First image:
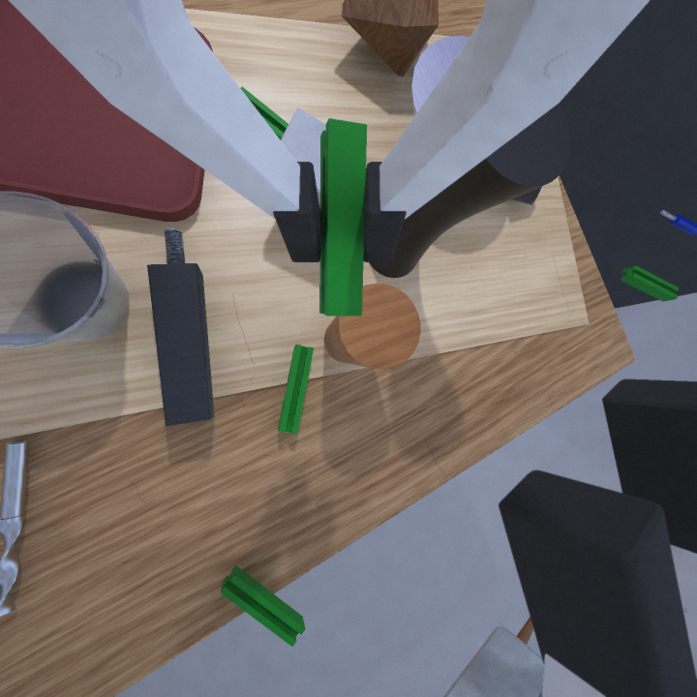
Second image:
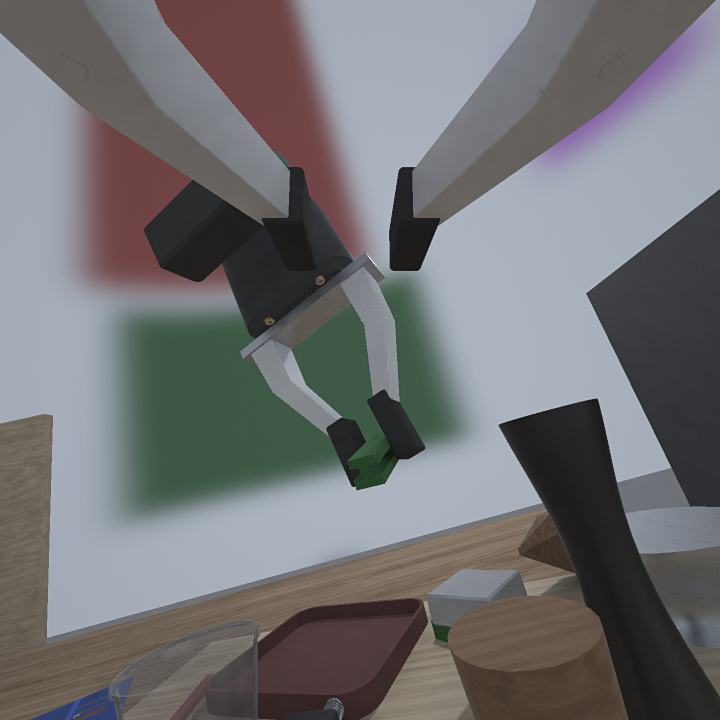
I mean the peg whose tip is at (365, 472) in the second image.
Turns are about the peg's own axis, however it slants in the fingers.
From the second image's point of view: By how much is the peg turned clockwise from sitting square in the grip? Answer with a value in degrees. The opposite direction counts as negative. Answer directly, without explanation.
16

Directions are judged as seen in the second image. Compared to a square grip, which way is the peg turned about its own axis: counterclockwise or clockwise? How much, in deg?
Clockwise, 16°
